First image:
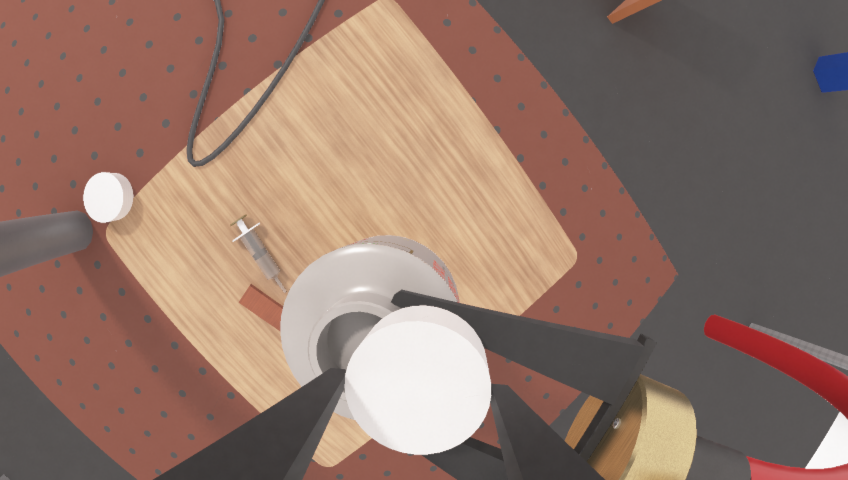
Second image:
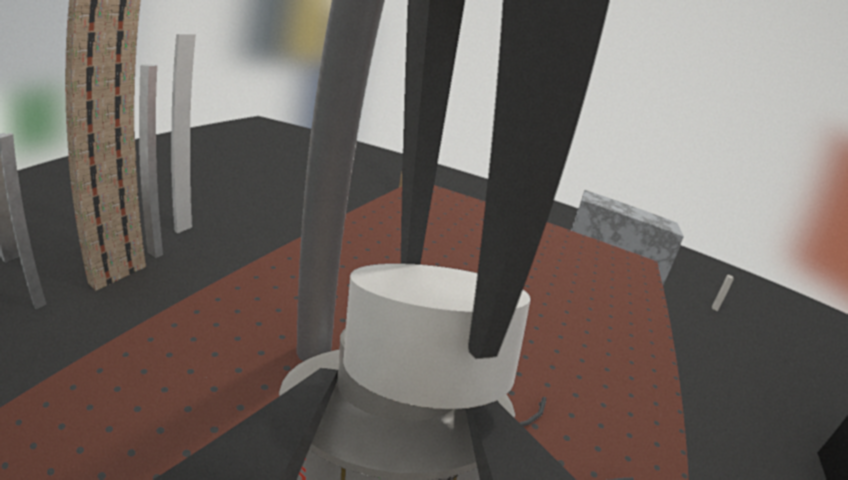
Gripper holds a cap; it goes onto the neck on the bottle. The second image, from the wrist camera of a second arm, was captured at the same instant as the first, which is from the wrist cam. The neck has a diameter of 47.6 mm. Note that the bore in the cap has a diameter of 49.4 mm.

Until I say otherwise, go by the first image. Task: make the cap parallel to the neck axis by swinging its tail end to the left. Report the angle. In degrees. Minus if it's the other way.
-2.5
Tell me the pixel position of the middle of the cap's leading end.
(423, 367)
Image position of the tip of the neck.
(360, 355)
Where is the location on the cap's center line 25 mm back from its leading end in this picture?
(417, 390)
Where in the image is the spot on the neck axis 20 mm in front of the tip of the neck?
(350, 372)
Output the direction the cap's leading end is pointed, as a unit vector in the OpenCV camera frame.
[0.08, -0.05, 1.00]
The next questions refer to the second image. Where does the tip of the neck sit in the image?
(405, 339)
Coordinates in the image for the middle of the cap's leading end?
(429, 366)
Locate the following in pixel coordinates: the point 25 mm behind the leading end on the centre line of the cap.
(439, 289)
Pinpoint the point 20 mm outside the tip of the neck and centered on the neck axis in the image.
(411, 288)
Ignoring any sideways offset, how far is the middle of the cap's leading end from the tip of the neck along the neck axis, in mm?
2.9 mm
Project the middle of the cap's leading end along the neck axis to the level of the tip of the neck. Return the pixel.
(427, 374)
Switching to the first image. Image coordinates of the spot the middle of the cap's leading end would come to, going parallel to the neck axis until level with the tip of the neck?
(423, 364)
